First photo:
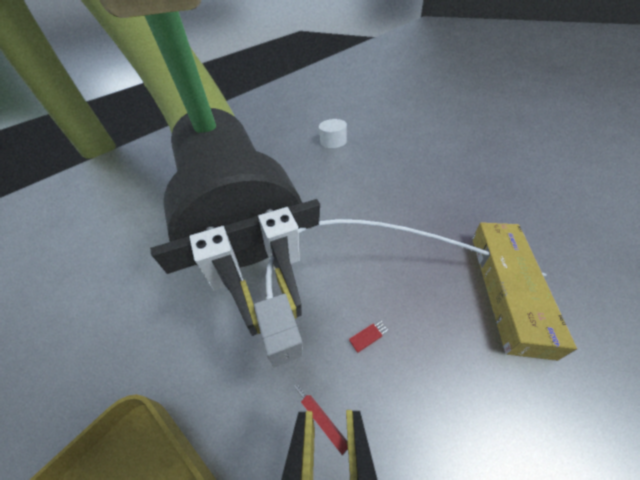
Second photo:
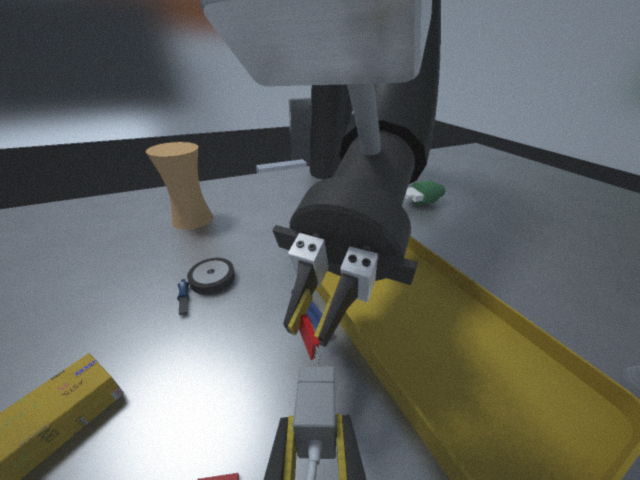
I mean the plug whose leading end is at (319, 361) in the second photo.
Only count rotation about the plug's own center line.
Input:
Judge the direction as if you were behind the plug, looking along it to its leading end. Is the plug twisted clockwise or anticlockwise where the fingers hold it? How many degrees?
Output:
anticlockwise, 1.5 degrees
